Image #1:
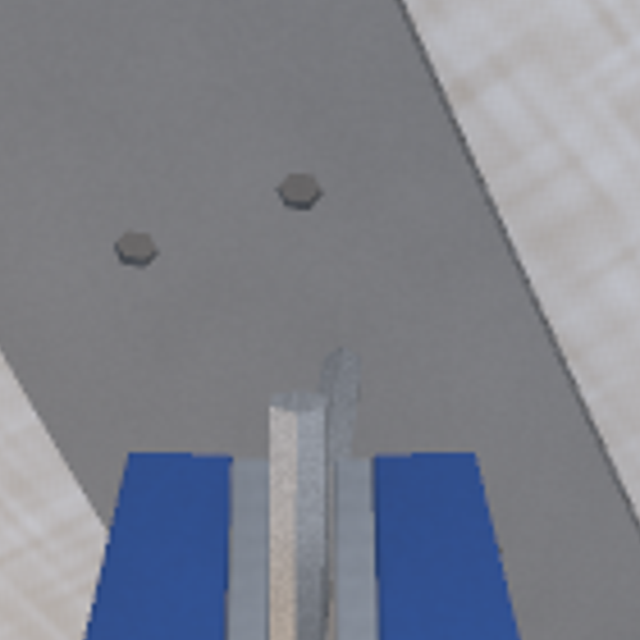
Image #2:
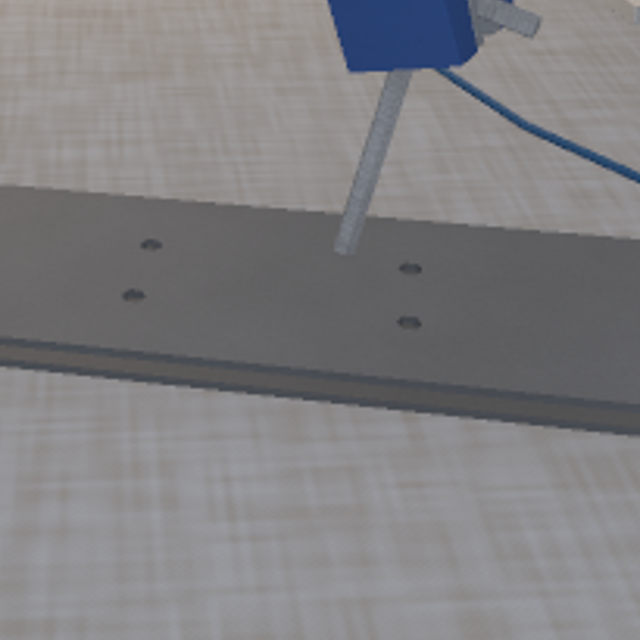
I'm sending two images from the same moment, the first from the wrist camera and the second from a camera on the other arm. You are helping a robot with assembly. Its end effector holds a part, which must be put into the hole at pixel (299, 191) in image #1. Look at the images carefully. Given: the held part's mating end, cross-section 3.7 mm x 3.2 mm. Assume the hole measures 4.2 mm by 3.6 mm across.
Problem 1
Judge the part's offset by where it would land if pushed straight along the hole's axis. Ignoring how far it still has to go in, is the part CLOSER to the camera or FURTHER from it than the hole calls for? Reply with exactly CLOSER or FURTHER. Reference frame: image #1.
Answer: FURTHER
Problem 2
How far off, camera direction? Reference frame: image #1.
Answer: 10.8 mm too far from the camera.
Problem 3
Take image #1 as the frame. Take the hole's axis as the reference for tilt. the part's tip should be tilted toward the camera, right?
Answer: yes
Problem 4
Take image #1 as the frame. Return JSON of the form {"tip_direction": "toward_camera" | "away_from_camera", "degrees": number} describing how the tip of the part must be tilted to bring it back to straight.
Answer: {"tip_direction": "toward_camera", "degrees": 11}
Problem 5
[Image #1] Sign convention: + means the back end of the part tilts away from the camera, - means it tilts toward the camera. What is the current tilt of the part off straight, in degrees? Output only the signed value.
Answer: -11
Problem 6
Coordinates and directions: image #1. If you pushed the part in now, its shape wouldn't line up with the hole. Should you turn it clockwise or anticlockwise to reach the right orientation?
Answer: Turn it anticlockwise.
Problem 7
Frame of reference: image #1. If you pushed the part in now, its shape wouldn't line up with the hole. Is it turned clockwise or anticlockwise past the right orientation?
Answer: It's turned clockwise past it.
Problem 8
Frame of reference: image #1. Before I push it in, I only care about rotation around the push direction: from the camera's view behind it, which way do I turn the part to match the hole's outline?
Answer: Counterclockwise
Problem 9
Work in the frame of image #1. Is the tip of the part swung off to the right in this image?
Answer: Yes.
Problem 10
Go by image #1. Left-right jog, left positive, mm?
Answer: 3.5 mm
